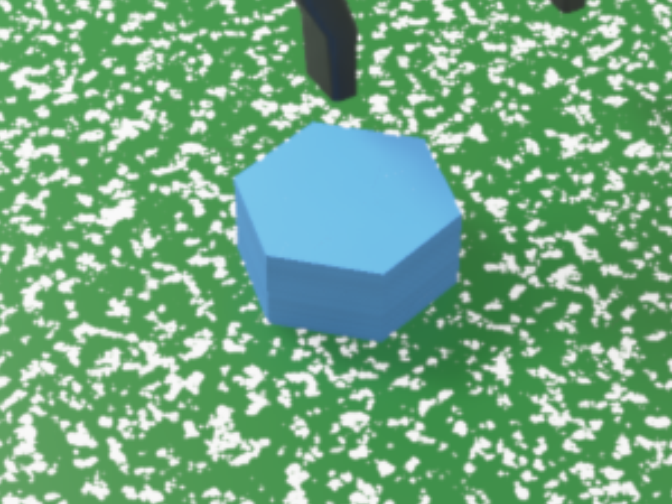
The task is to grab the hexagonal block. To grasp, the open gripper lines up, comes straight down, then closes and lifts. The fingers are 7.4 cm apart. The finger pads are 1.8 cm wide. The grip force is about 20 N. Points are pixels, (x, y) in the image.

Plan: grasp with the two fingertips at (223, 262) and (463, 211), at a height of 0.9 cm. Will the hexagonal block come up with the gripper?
Yes.
